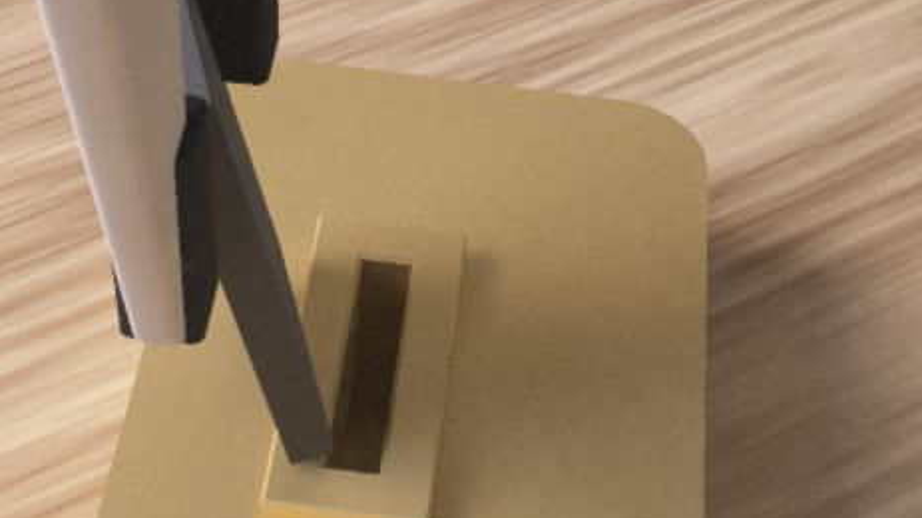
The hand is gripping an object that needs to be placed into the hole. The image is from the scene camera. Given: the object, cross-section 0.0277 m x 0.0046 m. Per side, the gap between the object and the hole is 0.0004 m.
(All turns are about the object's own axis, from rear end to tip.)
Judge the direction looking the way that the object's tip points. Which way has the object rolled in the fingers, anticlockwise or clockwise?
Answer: Anticlockwise

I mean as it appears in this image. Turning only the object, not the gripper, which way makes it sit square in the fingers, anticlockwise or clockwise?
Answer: Clockwise

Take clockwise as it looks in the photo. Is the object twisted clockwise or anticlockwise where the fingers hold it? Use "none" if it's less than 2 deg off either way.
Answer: Anticlockwise

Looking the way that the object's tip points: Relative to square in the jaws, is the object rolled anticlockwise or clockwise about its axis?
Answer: Anticlockwise
